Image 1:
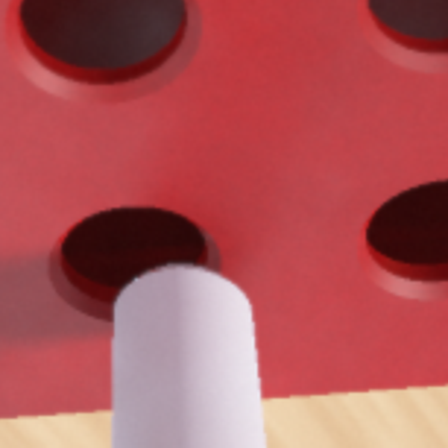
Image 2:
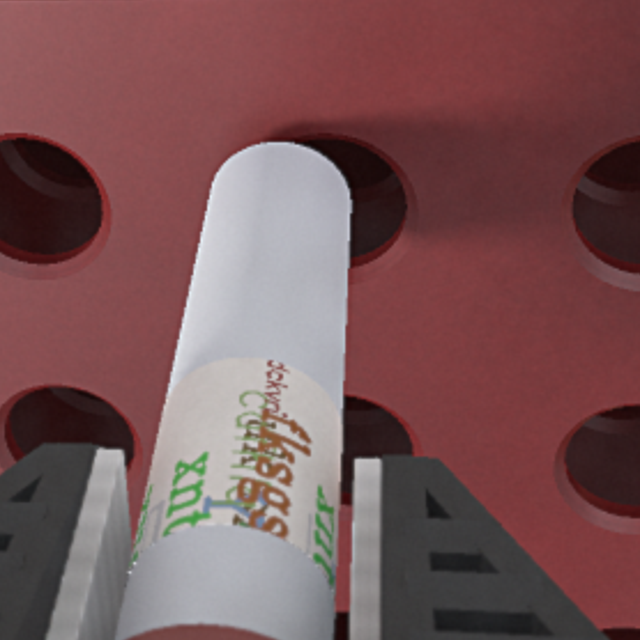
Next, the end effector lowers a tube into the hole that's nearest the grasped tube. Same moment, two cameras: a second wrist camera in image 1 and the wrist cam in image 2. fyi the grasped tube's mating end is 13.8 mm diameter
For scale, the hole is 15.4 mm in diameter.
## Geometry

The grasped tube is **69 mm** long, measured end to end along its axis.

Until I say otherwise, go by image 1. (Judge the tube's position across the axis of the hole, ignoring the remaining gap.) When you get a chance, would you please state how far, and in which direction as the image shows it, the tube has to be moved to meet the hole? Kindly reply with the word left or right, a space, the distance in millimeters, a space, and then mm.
left 4 mm
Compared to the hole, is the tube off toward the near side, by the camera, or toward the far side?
Toward the far side, 3 mm.
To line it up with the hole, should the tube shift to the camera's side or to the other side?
the camera's side
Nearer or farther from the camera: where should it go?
nearer
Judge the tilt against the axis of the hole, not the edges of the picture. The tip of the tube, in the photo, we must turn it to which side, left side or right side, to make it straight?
left
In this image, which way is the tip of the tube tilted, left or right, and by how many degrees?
Right, 3 degrees
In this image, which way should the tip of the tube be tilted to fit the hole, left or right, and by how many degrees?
Left, 3 degrees
